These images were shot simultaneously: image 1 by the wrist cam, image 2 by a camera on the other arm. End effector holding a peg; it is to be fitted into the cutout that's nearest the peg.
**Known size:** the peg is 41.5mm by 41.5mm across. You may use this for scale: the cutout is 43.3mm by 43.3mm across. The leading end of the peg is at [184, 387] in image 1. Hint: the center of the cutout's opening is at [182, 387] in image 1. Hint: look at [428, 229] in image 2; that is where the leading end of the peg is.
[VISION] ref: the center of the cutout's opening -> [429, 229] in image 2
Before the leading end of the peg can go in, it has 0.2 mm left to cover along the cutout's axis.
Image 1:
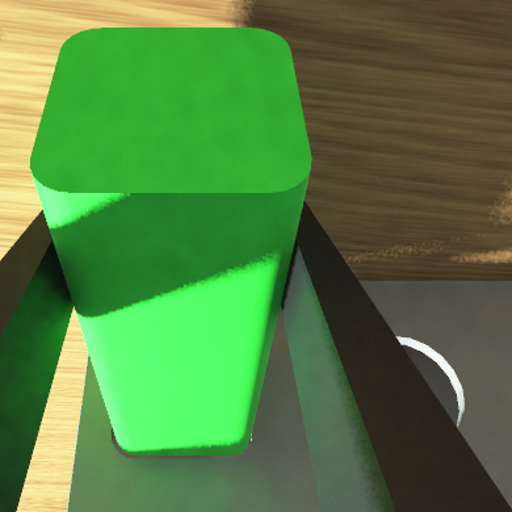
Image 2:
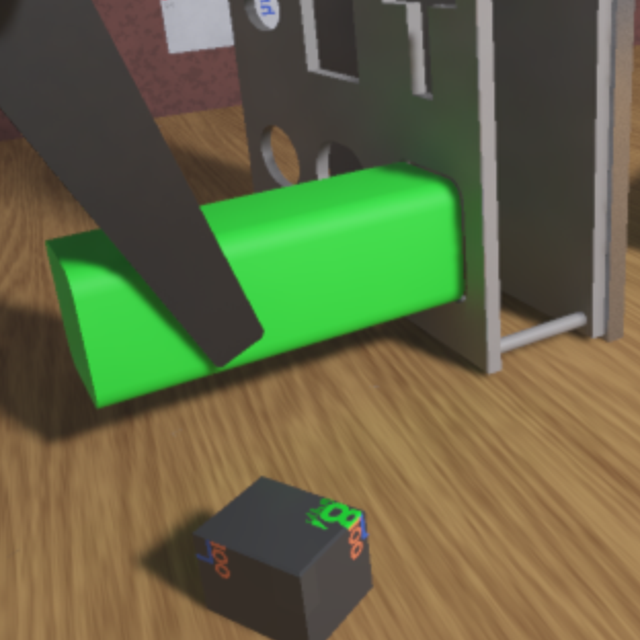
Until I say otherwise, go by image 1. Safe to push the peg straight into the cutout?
Yes. It's lined up and straight, so slide it straight in.
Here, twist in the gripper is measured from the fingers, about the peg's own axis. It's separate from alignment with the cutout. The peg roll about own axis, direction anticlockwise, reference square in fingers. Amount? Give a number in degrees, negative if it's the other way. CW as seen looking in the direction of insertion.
0
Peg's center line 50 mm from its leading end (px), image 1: [181, 308]
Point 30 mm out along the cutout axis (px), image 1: [180, 344]
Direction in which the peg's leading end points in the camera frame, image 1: [0.00, 0.67, 0.75]
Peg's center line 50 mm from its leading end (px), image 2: [292, 265]
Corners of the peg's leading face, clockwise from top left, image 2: [393, 158], [460, 183], [465, 305], [401, 268]
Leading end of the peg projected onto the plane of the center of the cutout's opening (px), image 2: [428, 229]
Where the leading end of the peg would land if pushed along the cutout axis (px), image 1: [184, 387]
